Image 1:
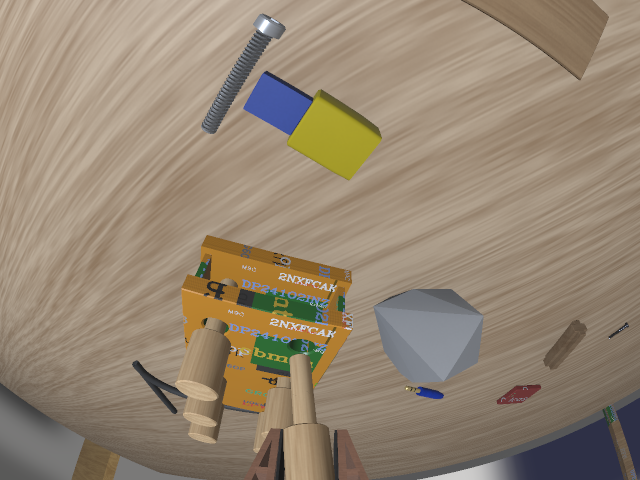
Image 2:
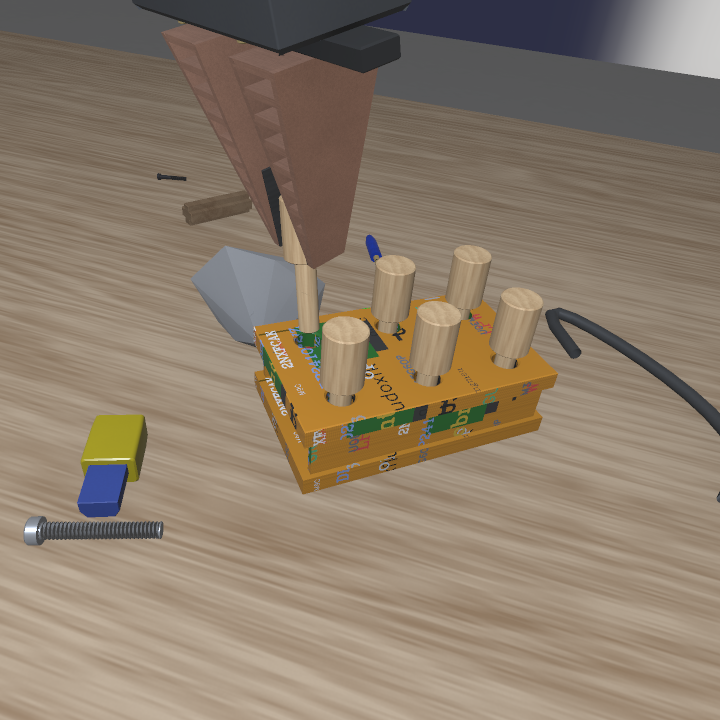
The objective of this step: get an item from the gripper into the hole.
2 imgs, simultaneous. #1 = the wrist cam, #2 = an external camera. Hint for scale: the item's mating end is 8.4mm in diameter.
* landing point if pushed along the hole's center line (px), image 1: [300, 347]
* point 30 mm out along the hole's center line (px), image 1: [295, 413]
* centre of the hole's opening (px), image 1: [302, 347]
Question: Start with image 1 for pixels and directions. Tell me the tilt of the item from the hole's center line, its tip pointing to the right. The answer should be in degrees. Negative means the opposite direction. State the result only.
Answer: -8
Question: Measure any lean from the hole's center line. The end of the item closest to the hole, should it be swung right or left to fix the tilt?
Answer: It should be swung right.
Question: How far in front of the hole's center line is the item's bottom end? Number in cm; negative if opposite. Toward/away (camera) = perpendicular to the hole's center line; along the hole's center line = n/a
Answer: 0.0
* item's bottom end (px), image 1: [299, 358]
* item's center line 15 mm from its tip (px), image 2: [307, 295]
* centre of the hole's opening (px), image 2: [308, 339]
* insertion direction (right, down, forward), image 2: [-0.09, 0.79, 0.61]
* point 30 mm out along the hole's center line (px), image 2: [310, 276]
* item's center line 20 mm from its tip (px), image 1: [303, 402]
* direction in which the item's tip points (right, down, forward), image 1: [-0.11, -0.60, 0.79]
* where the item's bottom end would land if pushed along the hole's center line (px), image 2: [308, 339]
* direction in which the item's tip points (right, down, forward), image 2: [0.01, 0.86, 0.51]
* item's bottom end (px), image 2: [309, 329]
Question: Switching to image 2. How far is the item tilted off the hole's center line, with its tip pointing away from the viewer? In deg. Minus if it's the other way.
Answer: -7
